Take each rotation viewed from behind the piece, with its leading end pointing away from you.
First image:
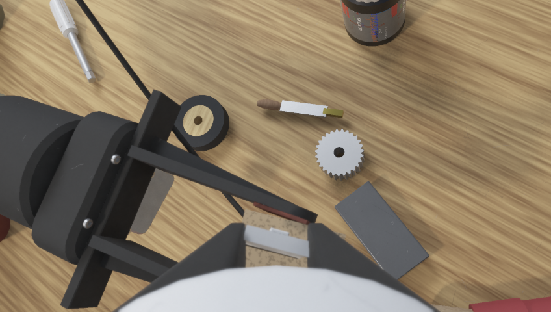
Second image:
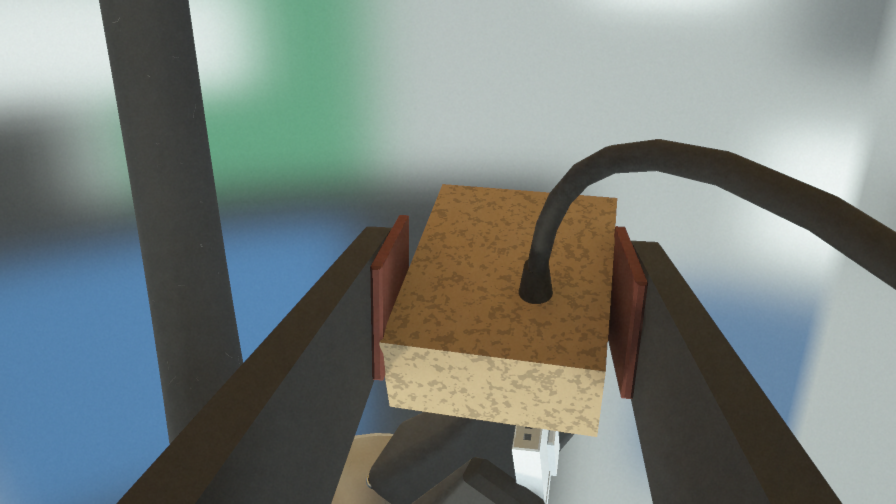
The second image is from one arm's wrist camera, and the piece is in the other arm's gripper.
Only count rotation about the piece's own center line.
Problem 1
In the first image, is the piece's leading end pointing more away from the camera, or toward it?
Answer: away

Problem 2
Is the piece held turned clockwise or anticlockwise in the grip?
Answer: clockwise

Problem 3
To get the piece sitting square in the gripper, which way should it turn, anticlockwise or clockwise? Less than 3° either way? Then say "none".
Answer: anticlockwise
